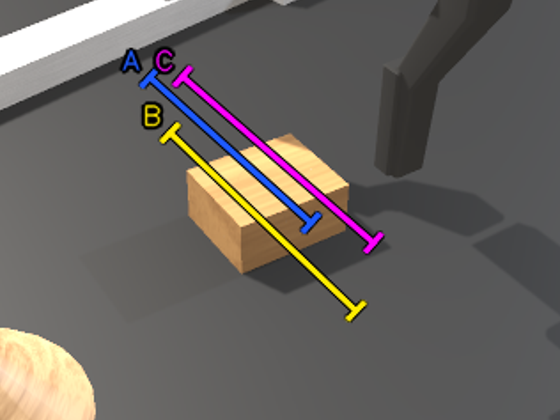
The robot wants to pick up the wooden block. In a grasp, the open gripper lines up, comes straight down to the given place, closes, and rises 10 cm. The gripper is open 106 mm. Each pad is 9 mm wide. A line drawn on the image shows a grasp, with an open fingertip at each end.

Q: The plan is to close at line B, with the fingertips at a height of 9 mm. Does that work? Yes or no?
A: Yes
